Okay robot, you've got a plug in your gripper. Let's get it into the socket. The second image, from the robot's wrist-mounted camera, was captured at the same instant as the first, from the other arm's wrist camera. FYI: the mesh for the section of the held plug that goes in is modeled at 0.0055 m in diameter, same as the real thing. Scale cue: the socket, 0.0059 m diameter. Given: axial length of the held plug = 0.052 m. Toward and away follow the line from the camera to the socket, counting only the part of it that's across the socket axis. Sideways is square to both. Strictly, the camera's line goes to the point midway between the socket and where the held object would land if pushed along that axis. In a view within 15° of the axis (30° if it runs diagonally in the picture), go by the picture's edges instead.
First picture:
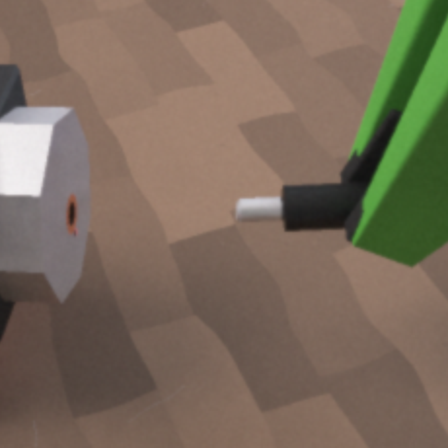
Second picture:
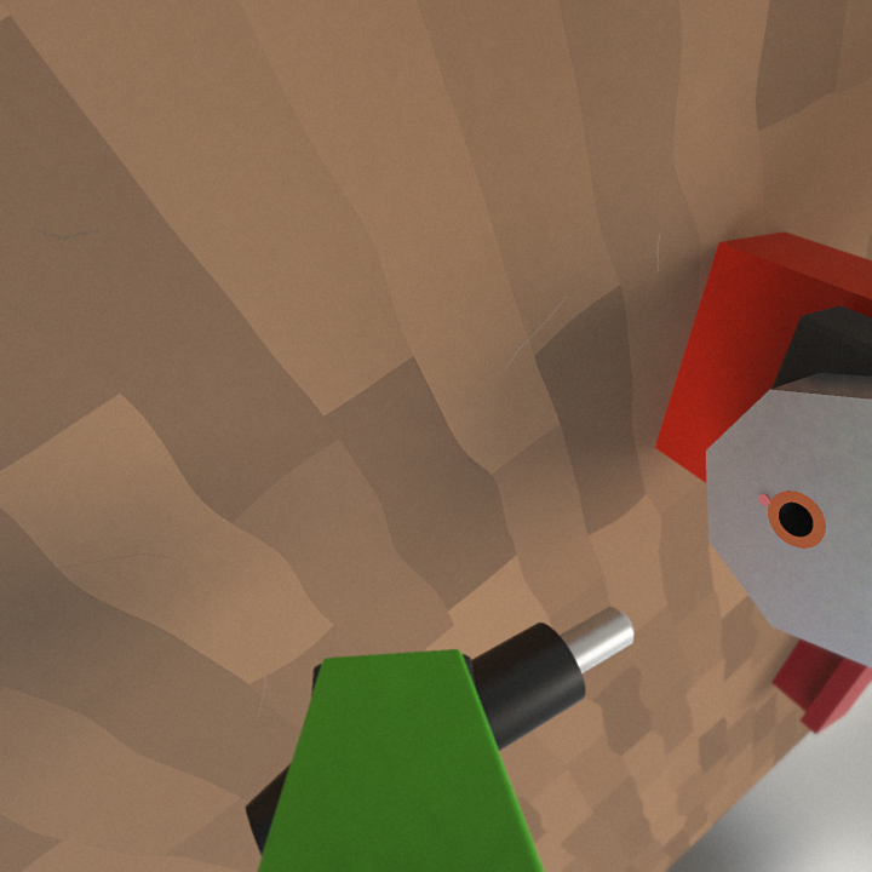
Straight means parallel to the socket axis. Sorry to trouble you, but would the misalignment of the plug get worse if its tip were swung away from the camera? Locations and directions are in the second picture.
No

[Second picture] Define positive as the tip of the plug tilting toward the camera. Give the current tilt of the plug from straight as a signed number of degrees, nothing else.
10.0

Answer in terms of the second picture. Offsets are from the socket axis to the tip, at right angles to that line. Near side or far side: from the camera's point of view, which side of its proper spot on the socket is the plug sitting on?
Far side

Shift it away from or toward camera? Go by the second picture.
Toward

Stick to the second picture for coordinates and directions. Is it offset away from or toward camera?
Away

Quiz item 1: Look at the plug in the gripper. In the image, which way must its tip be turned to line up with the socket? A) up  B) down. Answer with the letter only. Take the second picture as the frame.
B

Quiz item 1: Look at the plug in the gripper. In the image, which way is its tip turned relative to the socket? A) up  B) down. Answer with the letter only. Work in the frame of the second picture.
A

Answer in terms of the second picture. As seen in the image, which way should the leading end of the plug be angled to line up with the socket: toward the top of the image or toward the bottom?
bottom

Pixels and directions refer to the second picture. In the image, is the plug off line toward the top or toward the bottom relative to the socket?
Toward the bottom

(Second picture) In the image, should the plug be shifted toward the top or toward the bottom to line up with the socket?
Toward the top
